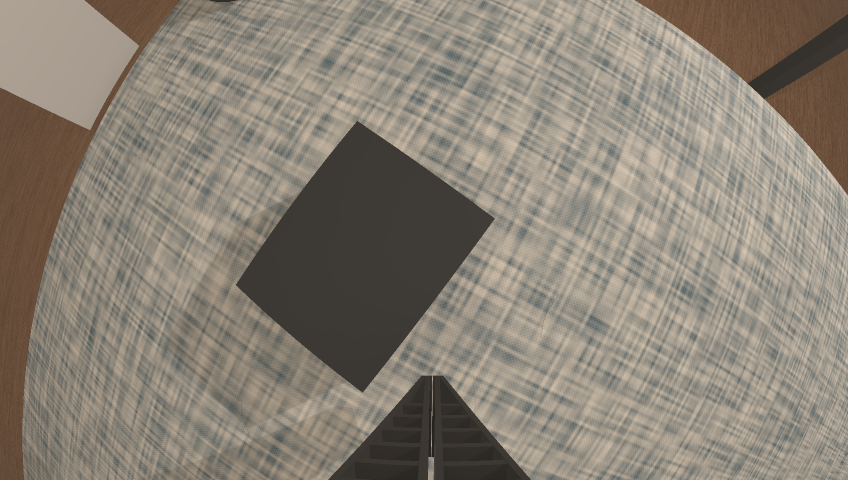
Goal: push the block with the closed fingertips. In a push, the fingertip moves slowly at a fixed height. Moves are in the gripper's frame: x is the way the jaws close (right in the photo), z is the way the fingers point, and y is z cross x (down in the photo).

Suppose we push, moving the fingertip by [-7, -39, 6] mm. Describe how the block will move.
It slides, and turns counterclockwise by about 15° (seen from above).
